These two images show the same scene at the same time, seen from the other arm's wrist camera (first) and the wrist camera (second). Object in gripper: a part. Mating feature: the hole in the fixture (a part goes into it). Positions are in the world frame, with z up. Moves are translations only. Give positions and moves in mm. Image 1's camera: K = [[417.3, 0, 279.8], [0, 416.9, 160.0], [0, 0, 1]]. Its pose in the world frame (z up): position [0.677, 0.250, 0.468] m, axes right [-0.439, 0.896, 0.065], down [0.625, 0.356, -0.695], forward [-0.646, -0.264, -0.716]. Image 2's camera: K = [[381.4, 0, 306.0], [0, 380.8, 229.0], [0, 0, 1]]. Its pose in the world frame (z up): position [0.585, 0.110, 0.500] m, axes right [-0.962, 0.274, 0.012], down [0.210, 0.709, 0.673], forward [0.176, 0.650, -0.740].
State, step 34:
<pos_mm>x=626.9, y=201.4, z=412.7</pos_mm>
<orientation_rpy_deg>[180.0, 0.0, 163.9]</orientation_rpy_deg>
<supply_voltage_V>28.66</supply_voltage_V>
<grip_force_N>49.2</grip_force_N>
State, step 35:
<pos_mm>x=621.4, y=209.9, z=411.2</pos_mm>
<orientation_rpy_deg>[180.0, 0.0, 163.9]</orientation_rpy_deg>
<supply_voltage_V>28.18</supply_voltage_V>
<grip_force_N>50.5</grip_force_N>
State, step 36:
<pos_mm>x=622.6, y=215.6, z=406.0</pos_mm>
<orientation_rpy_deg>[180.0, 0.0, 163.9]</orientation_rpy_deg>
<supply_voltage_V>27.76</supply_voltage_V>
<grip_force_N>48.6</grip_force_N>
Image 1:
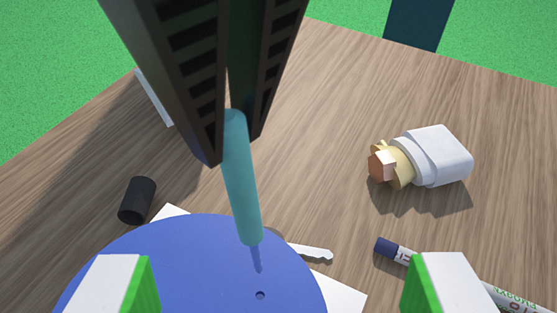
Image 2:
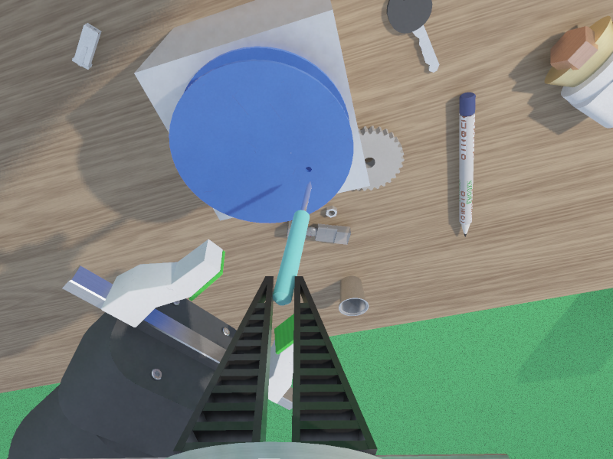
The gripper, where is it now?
x=622.6, y=215.6, z=406.0
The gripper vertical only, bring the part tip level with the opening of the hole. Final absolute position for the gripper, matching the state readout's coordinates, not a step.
x=622.6, y=215.6, z=392.7
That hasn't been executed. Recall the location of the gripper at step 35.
x=621.4, y=209.9, z=411.2
